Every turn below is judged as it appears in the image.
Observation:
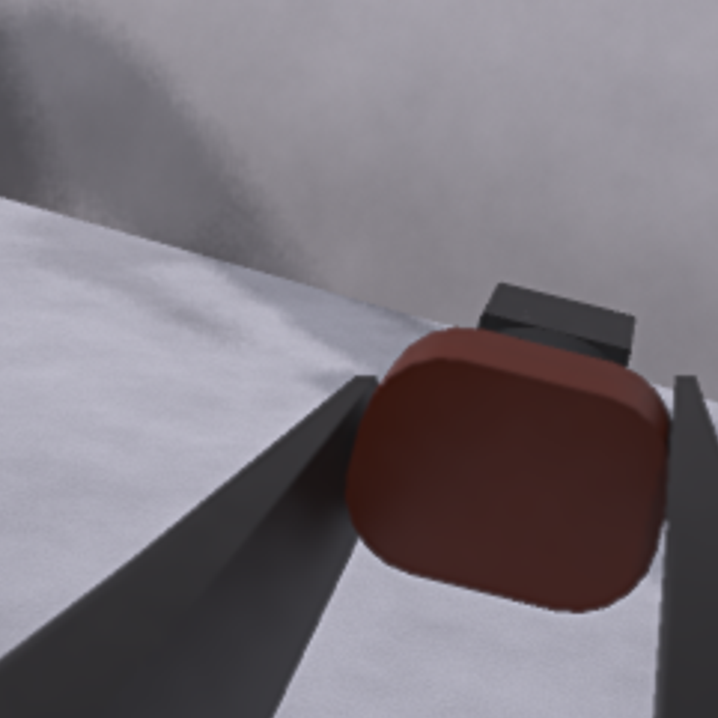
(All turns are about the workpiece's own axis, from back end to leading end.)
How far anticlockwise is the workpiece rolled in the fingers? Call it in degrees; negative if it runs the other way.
-14
